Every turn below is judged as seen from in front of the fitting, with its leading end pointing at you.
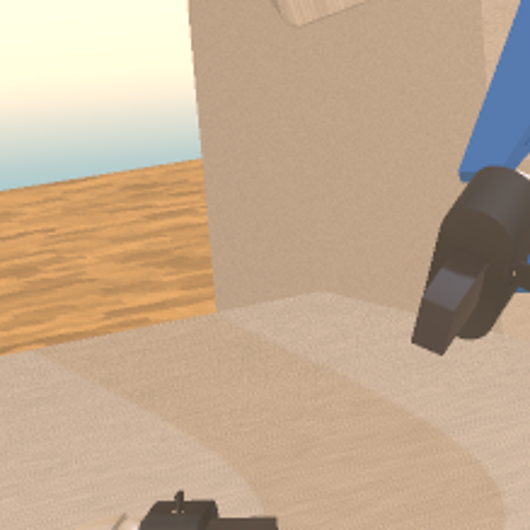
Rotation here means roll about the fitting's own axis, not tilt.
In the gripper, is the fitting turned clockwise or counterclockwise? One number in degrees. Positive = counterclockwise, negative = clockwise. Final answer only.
-27
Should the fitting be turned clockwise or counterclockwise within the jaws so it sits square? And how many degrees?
Counterclockwise, 27 deg
